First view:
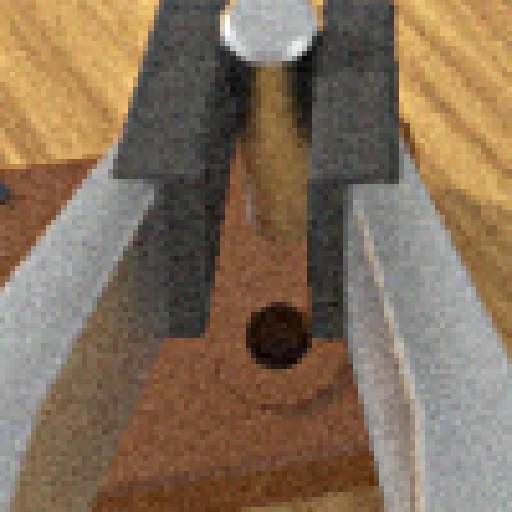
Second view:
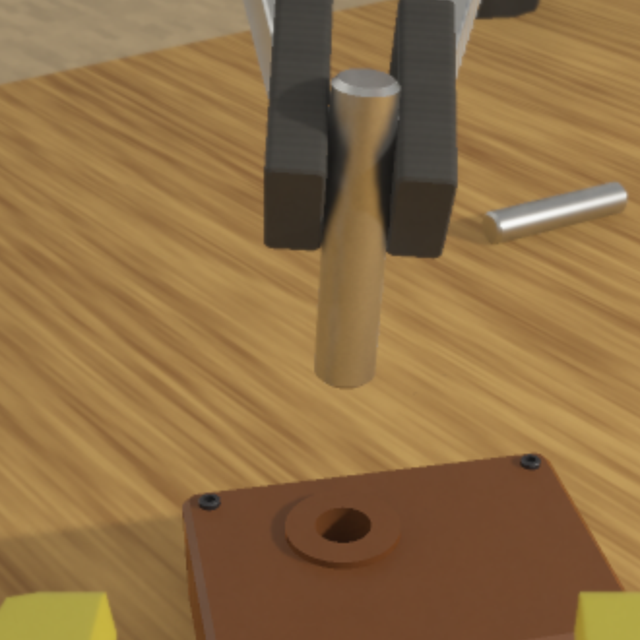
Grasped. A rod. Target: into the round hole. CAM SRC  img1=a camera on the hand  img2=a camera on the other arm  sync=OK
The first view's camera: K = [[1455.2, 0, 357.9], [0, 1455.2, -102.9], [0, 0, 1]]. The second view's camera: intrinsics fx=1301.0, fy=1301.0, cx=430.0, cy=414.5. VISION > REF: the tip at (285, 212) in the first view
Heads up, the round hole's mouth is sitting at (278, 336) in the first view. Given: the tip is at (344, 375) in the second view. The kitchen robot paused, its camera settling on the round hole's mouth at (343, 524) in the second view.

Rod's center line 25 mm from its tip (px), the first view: (278, 135)
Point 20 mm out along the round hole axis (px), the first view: (280, 292)
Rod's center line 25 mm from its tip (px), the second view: (353, 250)
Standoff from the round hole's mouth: 38.4 mm
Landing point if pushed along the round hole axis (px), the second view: (342, 541)
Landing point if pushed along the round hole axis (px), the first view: (281, 305)

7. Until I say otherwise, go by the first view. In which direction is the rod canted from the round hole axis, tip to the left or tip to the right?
Right

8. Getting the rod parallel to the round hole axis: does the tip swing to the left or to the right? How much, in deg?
Left, 3.1°

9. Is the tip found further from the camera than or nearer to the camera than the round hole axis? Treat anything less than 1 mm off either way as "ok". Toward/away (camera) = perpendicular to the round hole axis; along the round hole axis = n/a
Further
